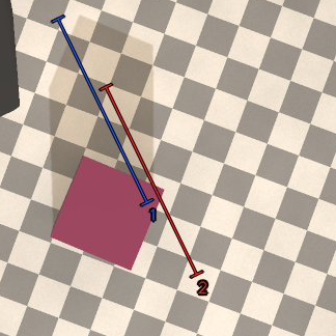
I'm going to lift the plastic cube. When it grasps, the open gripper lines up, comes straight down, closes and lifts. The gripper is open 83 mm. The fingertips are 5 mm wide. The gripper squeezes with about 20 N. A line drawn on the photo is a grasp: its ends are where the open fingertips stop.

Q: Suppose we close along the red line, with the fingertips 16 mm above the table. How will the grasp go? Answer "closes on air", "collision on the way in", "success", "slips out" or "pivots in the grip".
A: slips out
